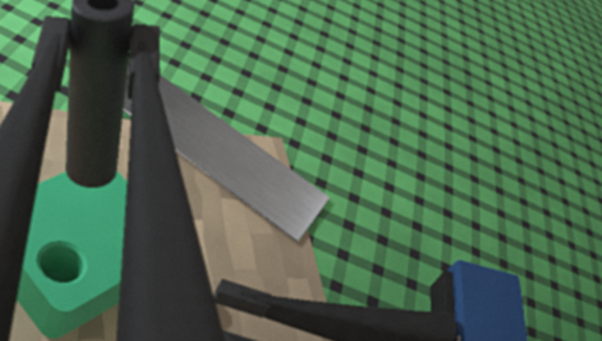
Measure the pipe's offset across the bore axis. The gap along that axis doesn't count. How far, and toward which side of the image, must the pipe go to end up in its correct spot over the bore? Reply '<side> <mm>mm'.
right 1.1mm
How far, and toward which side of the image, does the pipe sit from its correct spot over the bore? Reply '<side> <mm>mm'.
left 1.1mm
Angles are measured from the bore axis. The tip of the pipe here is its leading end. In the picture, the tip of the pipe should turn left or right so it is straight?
left
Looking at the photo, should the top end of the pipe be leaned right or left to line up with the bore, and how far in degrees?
Right, 10.1°
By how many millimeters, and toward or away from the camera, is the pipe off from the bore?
6.7 mm toward the camera.
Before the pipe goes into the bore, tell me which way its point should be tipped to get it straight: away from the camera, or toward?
Away
